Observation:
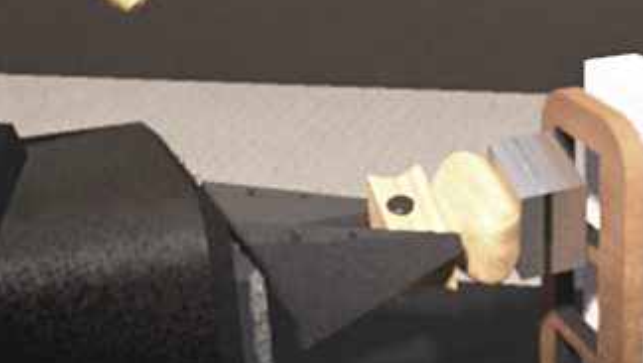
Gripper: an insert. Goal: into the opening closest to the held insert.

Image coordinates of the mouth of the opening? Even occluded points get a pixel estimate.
(576, 185)

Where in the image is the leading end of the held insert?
(569, 196)

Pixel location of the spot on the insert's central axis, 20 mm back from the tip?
(496, 212)

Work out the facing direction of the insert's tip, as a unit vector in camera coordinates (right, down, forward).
[0.95, -0.17, 0.26]

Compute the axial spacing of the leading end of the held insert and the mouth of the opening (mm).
2

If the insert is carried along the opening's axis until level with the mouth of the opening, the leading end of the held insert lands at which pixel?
(576, 195)

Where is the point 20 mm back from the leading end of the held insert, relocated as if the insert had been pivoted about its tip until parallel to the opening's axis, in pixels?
(498, 209)

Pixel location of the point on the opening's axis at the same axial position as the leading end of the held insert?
(569, 187)

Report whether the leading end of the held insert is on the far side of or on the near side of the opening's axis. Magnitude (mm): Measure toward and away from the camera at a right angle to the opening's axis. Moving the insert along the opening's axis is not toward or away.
1 mm to the far side

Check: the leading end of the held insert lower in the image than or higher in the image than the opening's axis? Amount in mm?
2 mm lower

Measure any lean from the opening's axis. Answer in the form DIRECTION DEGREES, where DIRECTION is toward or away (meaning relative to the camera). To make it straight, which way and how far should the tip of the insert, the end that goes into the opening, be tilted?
away 6

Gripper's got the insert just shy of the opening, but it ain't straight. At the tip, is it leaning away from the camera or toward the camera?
Toward

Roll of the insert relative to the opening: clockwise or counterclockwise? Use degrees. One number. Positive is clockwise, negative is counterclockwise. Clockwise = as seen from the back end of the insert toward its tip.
13

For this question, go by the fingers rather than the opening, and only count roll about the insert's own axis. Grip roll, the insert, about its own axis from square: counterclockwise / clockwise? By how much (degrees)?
25° clockwise

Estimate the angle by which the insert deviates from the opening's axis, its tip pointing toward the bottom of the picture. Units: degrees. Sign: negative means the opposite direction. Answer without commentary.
-2

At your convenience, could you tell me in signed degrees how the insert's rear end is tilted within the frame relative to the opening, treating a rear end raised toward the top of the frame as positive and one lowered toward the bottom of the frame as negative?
-2°
